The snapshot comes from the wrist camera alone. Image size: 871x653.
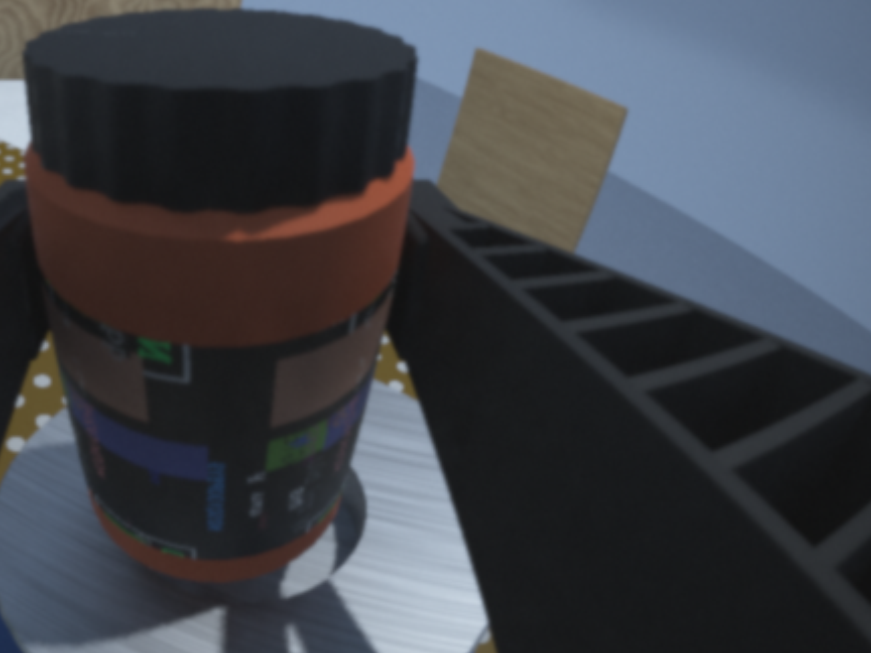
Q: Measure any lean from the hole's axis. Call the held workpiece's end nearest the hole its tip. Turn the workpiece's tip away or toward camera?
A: toward

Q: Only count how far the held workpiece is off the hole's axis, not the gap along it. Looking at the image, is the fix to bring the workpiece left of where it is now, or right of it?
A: The fix is to bring it right.

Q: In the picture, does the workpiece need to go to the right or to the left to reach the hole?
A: It needs to go to the right.
